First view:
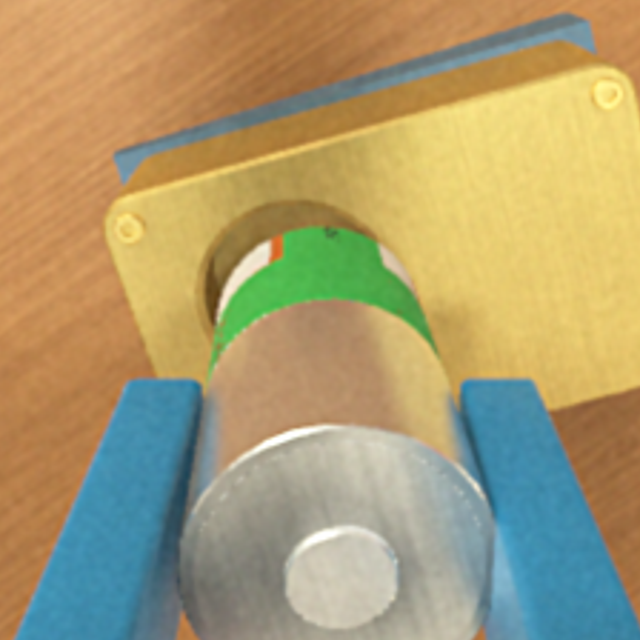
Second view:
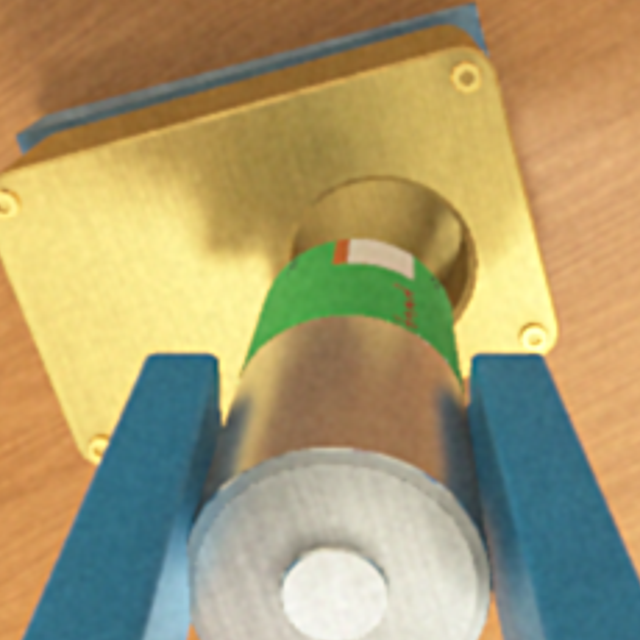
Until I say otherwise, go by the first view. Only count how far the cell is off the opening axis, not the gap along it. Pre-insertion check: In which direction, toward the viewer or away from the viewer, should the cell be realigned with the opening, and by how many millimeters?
Away from the viewer, 3 mm
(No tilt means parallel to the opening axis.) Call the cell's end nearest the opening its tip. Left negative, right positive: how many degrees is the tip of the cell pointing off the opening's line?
-2°
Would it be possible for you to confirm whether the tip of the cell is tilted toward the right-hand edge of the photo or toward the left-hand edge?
It is tilted toward the left-hand edge.
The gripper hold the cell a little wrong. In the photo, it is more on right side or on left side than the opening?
Right side
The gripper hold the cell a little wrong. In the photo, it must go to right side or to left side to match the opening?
Left side
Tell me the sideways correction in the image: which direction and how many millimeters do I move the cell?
Left, 4 mm
